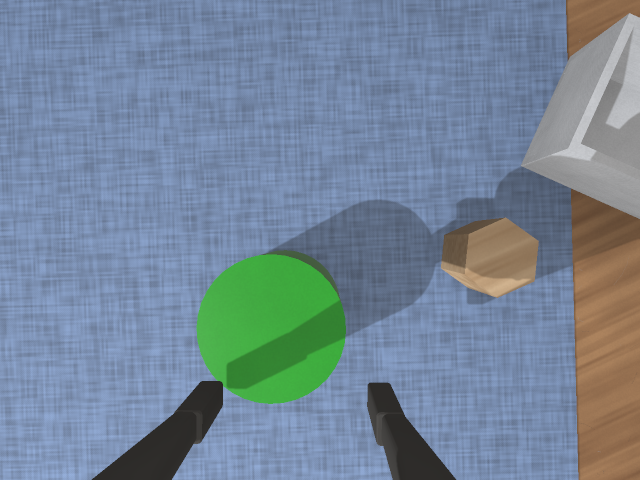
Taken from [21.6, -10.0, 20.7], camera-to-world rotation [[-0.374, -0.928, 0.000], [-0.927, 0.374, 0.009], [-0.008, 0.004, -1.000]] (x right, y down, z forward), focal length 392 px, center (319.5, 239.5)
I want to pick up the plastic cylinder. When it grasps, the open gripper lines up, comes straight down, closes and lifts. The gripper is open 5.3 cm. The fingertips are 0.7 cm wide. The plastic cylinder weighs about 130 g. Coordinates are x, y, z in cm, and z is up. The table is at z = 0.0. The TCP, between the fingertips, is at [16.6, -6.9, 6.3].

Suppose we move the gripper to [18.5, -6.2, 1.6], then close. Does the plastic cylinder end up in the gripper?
No

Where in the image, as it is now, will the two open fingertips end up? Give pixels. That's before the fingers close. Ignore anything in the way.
[220, 326] and [329, 327]

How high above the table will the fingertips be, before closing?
1.6 cm

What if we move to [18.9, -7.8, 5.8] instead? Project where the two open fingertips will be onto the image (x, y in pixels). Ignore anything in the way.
[225, 325] and [365, 326]

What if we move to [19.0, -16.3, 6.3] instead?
[435, 238] and [580, 239]

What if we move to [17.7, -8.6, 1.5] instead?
[271, 322] and [379, 323]
